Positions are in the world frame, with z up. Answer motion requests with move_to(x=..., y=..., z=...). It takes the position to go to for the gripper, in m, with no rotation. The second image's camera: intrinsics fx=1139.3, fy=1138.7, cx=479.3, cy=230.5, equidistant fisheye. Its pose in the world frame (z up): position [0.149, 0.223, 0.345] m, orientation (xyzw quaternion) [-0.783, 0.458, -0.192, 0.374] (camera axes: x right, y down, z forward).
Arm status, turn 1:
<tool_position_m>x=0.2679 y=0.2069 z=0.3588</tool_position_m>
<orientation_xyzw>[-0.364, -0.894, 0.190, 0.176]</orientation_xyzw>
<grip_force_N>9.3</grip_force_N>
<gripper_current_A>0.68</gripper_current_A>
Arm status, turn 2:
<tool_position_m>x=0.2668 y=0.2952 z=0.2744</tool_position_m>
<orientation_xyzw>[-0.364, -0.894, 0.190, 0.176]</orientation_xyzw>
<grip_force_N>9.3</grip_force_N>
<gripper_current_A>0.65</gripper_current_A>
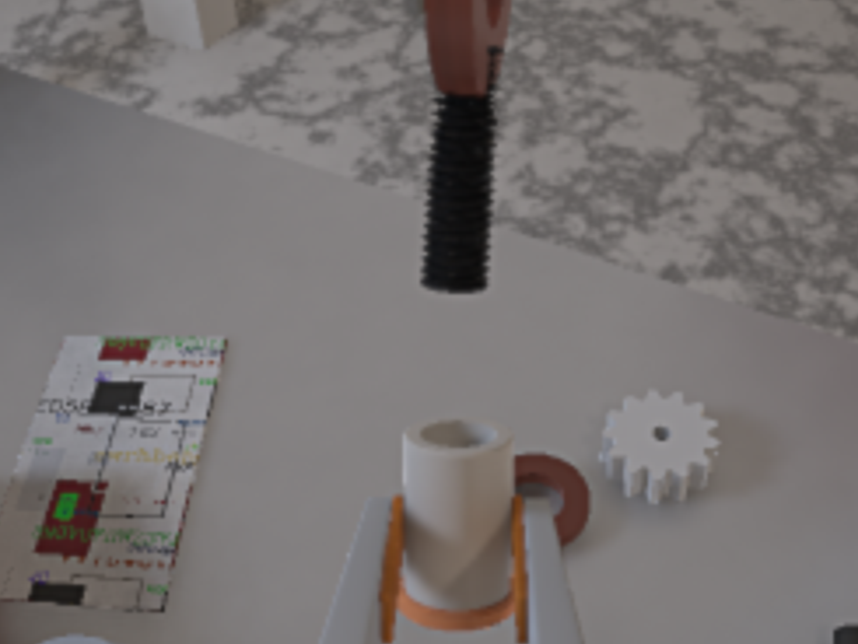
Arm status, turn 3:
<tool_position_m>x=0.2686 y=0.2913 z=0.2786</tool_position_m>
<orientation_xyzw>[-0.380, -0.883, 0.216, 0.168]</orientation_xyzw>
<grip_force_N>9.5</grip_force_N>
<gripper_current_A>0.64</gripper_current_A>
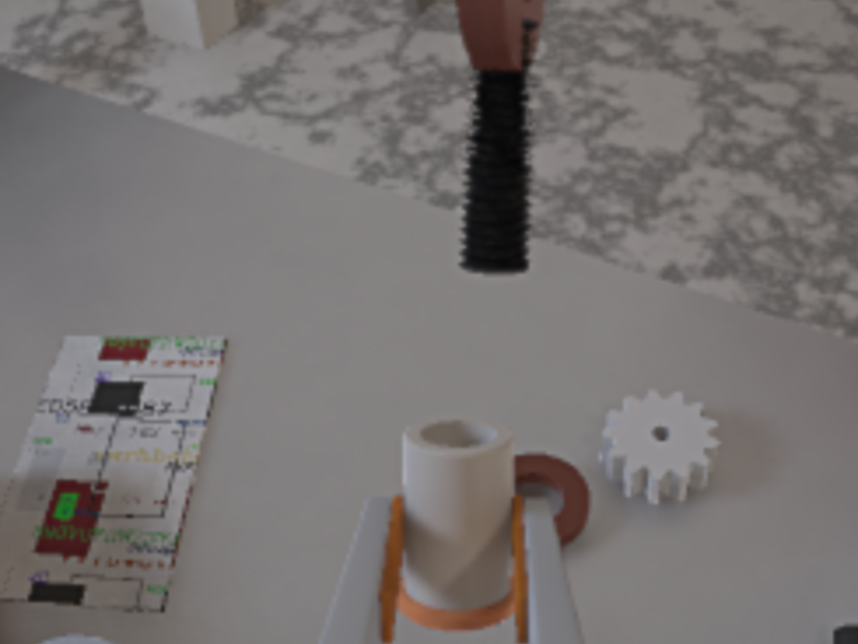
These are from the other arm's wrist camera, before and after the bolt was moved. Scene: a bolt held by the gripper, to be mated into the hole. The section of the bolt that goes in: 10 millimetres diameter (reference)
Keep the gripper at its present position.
move_to(x=0.2686, y=0.2913, z=0.2786)
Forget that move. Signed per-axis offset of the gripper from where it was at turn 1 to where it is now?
x=0.0007 y=0.0844 z=-0.0802
